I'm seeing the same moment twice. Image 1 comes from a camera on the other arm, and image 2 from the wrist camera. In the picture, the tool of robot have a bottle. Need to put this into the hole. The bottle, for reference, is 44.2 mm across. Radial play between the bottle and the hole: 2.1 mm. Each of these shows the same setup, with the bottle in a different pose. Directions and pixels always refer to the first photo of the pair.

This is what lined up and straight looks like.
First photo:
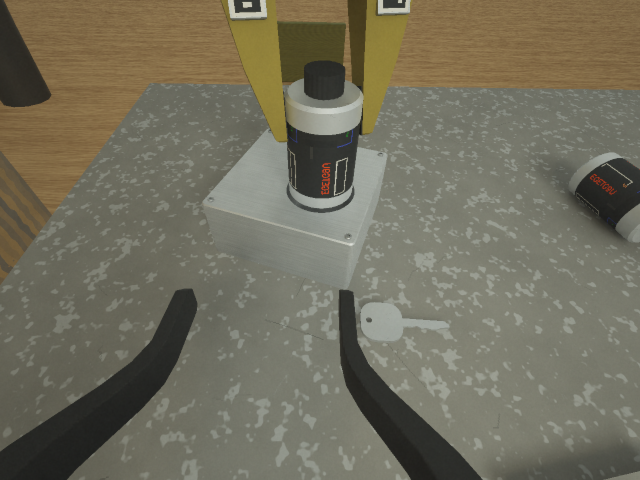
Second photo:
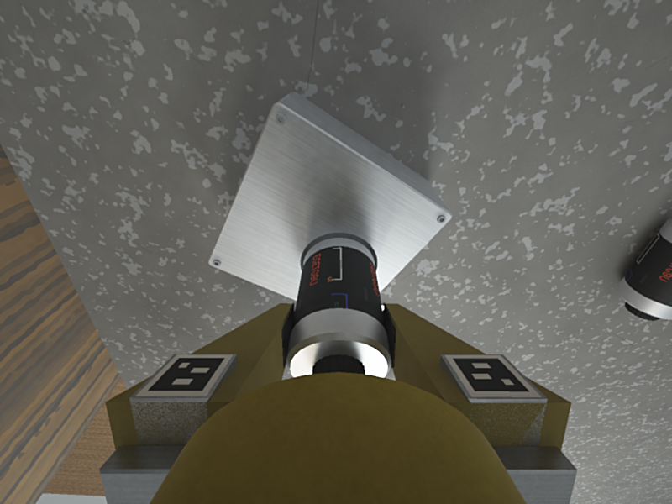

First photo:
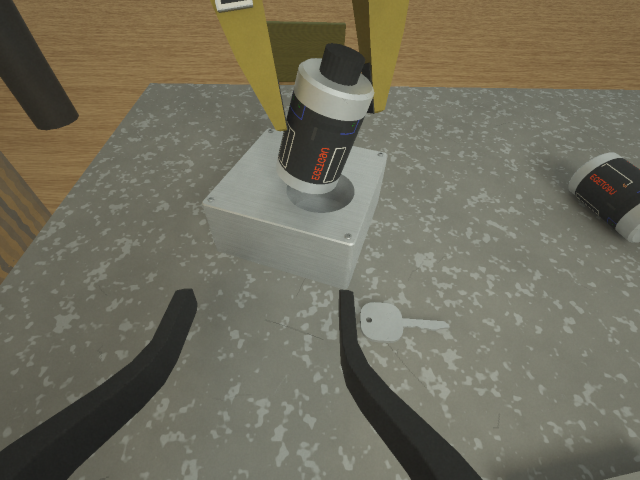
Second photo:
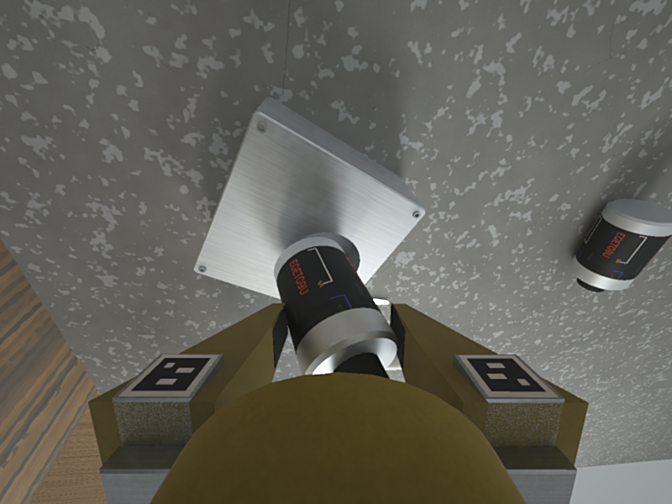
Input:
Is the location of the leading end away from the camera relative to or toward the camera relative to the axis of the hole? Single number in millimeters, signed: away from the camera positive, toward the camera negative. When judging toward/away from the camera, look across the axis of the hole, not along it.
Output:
4.8
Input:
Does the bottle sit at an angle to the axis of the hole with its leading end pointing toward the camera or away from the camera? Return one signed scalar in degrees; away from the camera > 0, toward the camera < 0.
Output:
0
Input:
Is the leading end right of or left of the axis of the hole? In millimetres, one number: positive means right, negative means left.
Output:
-10.1
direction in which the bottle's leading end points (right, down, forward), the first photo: [-0.28, 0.65, 0.71]

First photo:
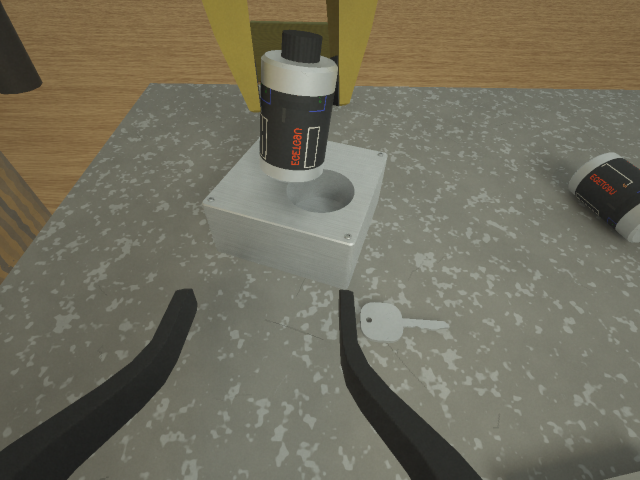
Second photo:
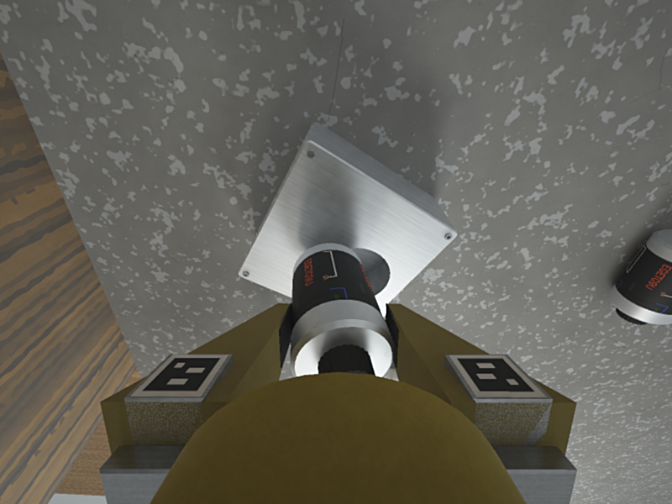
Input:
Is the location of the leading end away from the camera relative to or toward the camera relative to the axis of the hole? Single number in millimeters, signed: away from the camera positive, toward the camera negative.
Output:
9.1
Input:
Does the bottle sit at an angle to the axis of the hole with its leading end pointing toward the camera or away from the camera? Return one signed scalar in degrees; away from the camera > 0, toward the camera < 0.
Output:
-9
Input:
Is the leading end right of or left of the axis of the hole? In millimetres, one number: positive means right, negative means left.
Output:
-20.5
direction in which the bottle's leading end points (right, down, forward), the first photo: [-0.13, 0.77, 0.63]
